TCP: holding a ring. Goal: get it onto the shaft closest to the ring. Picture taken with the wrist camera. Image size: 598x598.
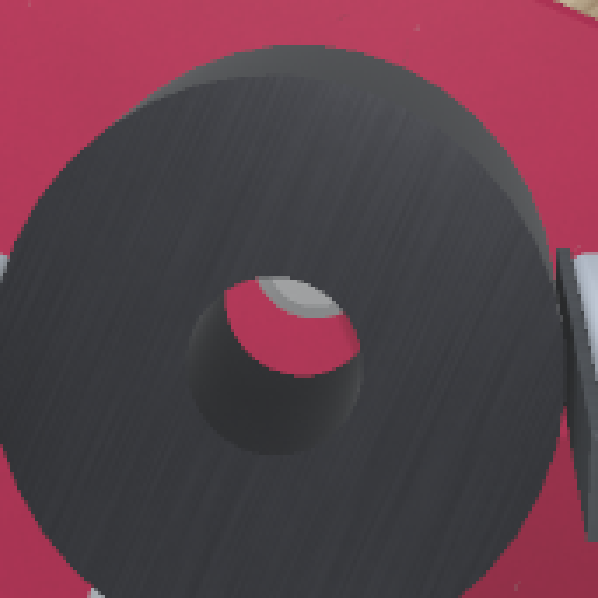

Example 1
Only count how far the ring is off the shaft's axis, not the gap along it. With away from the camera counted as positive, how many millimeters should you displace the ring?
-1 mm
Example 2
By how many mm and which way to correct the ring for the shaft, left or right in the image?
1 mm right
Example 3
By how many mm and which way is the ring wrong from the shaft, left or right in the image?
1 mm left
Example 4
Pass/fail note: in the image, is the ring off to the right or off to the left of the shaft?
Off to the left
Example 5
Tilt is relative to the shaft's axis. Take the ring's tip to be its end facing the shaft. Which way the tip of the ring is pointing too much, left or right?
It points too much to the right.
